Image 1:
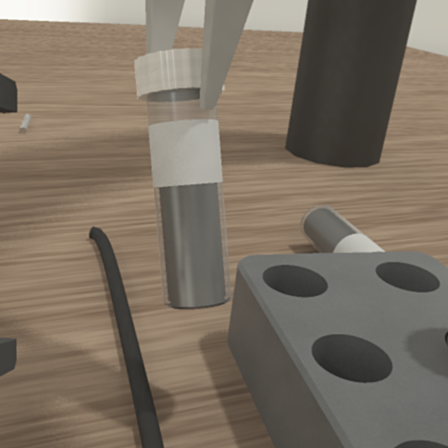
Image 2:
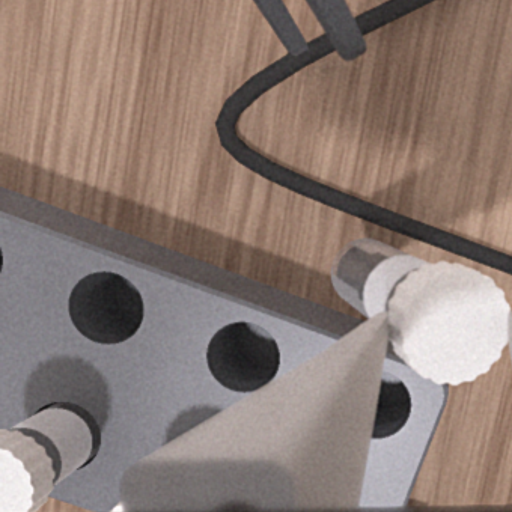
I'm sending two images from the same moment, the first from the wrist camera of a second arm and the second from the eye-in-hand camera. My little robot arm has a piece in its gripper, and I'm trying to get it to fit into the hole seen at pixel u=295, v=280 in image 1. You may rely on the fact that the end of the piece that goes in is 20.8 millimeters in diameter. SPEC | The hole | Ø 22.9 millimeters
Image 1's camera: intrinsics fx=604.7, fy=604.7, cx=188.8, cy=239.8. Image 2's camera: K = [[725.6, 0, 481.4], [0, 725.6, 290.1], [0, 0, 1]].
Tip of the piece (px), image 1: (197, 303)
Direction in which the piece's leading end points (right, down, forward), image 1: [0.08, 0.99, 0.08]
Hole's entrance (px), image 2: (375, 404)
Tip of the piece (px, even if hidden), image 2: (363, 271)
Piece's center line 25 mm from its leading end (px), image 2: (389, 286)
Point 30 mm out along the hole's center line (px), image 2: (365, 436)
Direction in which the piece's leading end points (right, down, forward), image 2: [-0.42, -0.19, 0.89]
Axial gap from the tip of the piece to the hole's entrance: 3.8 mm
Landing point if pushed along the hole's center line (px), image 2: (365, 270)
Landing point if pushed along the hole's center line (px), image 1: (196, 313)

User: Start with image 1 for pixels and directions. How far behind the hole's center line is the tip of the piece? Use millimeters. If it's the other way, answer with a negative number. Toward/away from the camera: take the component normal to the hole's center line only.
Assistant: -31.5

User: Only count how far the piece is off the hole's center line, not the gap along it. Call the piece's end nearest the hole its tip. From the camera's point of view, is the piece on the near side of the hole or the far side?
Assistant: The near side.

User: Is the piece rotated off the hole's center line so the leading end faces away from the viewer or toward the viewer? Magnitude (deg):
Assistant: 19 degrees toward

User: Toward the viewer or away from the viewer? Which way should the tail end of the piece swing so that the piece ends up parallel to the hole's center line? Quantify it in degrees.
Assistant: 19 degrees toward

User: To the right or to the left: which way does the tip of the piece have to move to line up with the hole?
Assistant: Right

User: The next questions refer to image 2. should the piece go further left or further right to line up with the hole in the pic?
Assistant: further right

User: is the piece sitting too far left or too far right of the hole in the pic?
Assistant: too far left
